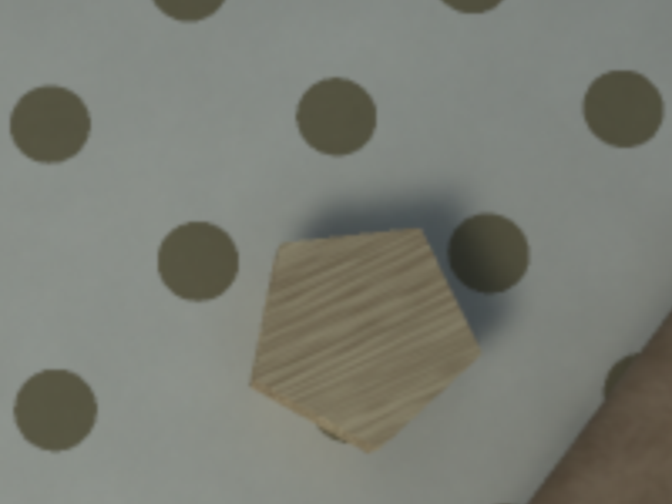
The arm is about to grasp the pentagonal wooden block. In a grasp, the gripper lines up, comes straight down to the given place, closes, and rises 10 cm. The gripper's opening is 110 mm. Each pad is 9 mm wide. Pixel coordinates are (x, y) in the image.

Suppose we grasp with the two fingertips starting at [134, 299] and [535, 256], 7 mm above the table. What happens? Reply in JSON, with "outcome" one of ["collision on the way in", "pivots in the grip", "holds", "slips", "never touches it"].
{"outcome": "holds"}
